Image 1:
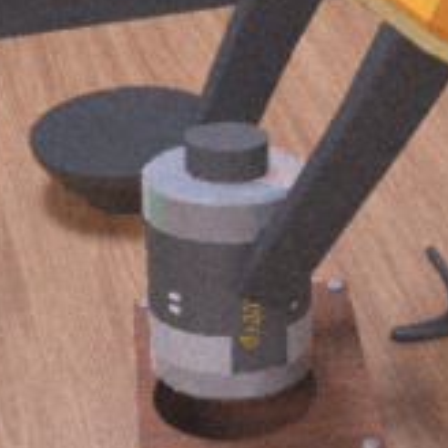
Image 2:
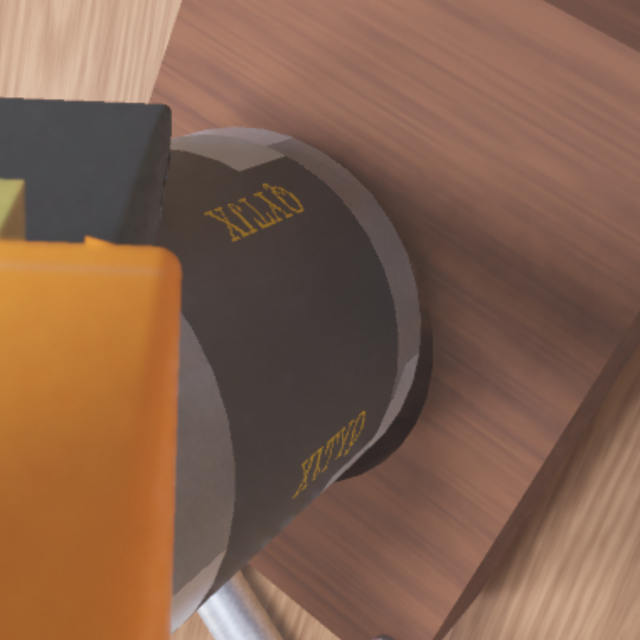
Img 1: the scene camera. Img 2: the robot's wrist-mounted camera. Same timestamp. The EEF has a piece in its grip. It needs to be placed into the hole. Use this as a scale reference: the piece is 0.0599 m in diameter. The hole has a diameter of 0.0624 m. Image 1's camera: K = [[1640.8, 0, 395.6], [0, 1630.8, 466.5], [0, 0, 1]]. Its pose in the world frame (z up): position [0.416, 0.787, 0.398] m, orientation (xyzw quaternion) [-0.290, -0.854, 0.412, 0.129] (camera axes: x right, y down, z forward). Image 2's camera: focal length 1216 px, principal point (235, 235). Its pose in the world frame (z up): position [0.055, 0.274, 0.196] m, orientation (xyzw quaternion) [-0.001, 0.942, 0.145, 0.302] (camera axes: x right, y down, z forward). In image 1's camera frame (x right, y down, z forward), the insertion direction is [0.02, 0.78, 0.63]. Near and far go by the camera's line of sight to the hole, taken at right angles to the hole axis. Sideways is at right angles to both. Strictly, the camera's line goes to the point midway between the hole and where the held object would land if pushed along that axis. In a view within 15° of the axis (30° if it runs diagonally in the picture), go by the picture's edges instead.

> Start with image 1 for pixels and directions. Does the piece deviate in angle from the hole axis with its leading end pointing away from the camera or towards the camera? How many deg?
towards, 7.6 deg

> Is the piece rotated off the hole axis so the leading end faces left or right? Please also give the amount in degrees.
left, 3.9 deg

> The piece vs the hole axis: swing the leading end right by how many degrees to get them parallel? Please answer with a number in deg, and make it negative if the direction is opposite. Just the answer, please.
+3.9

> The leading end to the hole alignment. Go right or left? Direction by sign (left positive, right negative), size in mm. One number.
-0.4

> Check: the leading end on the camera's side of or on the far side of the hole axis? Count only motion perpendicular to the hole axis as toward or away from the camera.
far side

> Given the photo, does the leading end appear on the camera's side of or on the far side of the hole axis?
far side
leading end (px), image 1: (231, 365)
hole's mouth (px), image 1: (235, 390)
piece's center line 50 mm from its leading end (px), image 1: (228, 242)
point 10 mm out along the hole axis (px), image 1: (233, 369)
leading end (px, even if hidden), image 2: (252, 305)
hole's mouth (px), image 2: (269, 317)
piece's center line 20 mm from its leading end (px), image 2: (192, 338)
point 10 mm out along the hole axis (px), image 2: (236, 336)
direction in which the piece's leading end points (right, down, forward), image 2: [0.47, -0.20, 0.86]
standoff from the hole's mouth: 8.0 mm
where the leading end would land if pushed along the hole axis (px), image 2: (278, 290)
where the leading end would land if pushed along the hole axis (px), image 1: (233, 382)

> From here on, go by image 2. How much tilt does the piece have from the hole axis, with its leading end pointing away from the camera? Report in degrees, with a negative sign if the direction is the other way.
+8.6

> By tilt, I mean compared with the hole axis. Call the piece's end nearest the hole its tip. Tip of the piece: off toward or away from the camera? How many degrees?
Away, 8.6°
